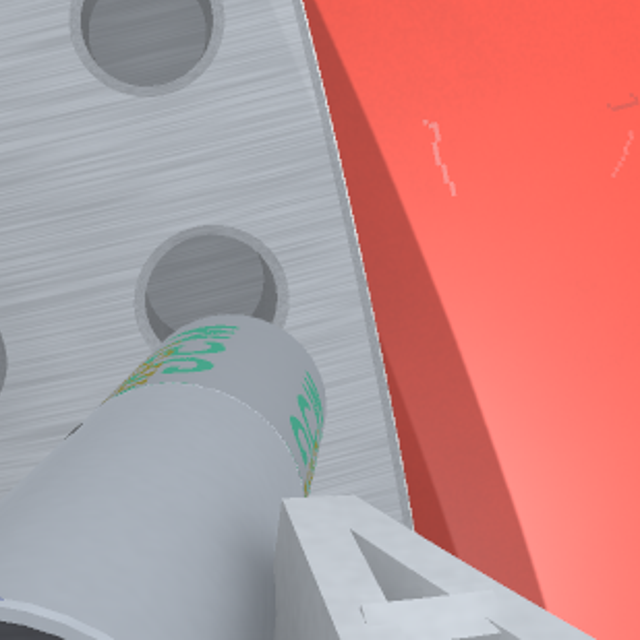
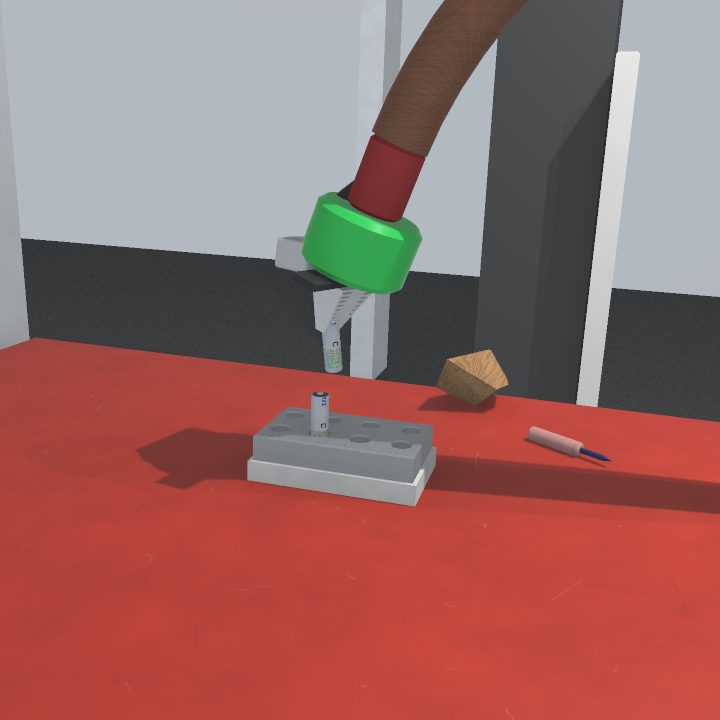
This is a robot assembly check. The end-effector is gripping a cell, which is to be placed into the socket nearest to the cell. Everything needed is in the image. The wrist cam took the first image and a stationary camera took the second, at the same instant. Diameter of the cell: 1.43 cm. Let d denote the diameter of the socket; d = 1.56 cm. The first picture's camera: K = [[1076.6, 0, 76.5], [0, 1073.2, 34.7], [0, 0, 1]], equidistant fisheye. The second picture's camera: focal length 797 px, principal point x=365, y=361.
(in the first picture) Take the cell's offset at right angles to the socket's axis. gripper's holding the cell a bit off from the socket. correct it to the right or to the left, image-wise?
to the right

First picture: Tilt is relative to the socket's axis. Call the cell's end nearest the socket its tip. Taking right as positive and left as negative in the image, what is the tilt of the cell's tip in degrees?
12°
